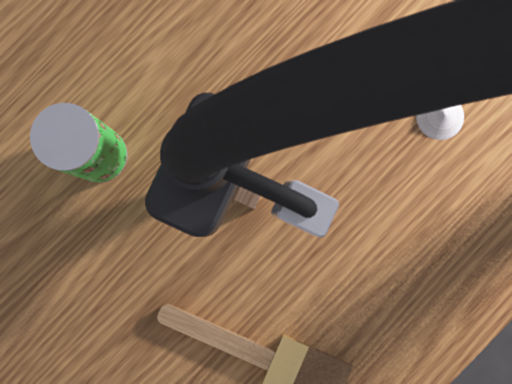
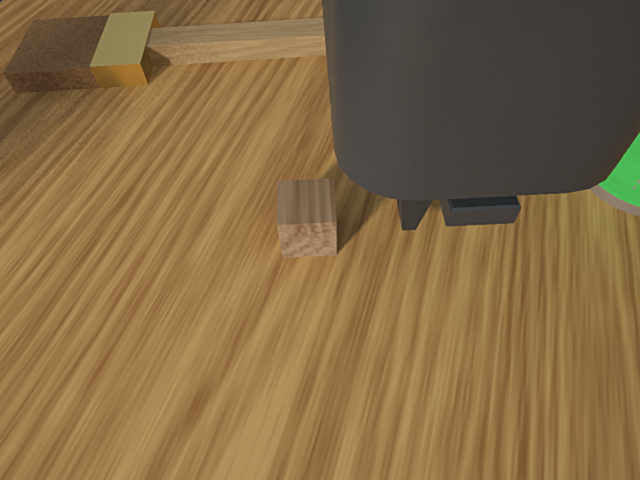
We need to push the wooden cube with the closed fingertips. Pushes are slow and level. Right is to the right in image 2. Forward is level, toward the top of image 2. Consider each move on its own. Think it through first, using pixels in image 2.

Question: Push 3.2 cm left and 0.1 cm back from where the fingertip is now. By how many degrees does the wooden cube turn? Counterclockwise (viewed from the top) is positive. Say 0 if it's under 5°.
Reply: Center of mass: (307, 218)
Path: (405, 213) to (321, 217)
The line of the push goes through the center of mass.
That leaves almost no lever to turn it.
Answer: 0

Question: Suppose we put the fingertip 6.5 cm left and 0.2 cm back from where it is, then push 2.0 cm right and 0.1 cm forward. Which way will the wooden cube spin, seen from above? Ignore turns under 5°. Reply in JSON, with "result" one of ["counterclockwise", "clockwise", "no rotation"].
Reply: Center of mass: (307, 218)
Path: (237, 221) to (288, 218)
The line of the push goes through the center of mass.
That leaves almost no lever to turn it.
Answer: {"result": "no rotation"}
